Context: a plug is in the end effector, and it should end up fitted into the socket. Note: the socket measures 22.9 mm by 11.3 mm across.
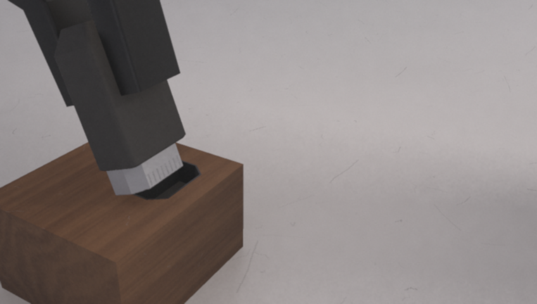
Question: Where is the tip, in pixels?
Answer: [154, 178]
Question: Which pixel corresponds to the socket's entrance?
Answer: [169, 180]
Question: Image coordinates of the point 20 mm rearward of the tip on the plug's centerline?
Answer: [130, 114]
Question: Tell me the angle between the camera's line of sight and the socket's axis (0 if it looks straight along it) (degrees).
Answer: 59 degrees
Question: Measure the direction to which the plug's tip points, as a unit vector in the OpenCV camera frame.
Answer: [0.28, 0.92, 0.28]
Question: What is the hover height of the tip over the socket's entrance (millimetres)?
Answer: 4.0 mm
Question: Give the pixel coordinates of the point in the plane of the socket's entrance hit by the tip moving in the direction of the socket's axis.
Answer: [155, 189]
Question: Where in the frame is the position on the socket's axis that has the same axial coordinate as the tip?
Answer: [168, 169]
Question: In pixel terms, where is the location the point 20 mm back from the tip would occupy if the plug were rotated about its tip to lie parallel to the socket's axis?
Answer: [149, 116]
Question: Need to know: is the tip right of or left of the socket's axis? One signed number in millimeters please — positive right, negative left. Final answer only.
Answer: -4.4
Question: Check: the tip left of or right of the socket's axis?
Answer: Left
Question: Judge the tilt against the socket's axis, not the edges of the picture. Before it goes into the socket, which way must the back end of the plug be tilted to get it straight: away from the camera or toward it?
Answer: The back end must be tilted 15° toward the camera.
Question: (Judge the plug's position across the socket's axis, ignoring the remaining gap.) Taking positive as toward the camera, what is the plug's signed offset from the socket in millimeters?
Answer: +4.6 mm
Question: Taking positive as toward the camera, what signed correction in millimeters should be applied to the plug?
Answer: -4.6 mm
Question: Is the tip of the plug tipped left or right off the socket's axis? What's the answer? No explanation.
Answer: Right
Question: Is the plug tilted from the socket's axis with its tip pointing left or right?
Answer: Right
